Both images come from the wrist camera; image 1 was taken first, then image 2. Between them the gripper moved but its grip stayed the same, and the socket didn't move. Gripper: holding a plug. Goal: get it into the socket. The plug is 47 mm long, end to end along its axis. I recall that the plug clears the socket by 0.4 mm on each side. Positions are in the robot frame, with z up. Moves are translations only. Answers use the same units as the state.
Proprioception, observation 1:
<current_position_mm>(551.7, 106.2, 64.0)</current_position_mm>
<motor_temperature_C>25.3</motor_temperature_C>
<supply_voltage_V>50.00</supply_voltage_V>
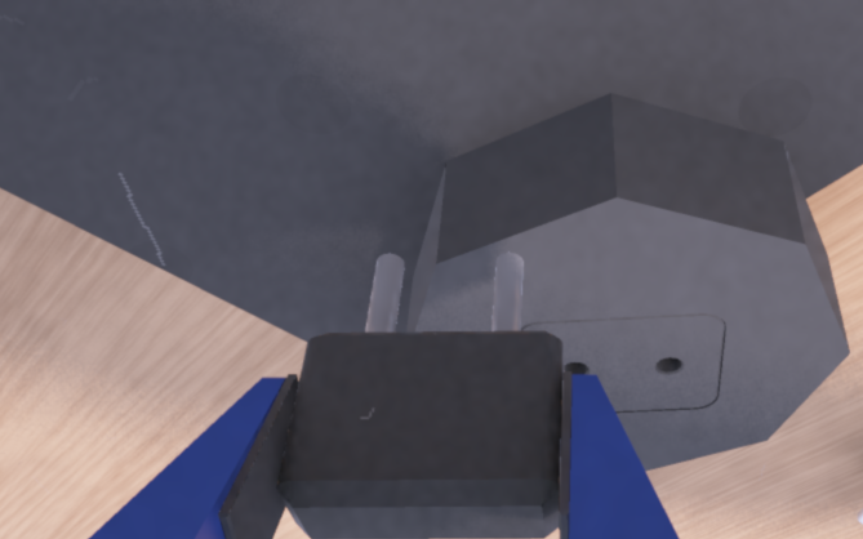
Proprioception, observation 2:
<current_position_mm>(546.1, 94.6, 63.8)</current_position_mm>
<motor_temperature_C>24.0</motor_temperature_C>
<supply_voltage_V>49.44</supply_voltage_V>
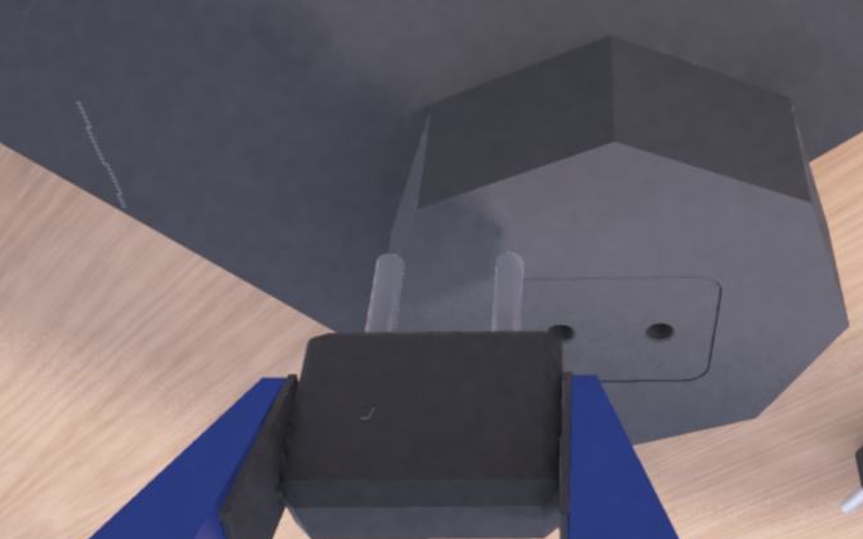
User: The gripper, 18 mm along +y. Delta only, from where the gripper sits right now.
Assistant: (0.0, 18.0, 0.0)
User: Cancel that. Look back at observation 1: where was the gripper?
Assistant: (551.7, 106.2, 64.0)
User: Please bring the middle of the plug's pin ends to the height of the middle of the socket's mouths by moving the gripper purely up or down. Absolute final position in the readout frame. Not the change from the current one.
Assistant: (546.1, 94.6, 55.4)
